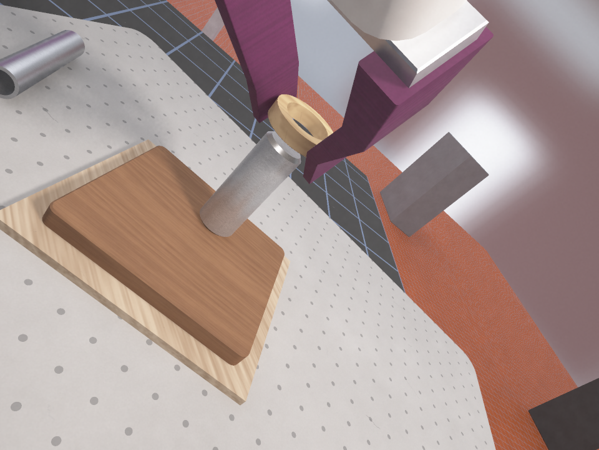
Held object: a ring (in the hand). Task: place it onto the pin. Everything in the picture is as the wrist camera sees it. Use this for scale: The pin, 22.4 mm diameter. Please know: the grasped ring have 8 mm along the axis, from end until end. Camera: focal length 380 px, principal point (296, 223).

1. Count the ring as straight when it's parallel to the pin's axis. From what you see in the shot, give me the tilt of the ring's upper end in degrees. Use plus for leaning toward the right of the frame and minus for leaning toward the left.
-3°
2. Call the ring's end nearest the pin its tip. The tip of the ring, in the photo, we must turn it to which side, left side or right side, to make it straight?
left
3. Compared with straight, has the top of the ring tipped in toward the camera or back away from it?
It has tipped 8 degrees in toward the camera.
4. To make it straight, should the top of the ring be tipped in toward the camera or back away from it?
It should be tipped 8 degrees back away from the camera.
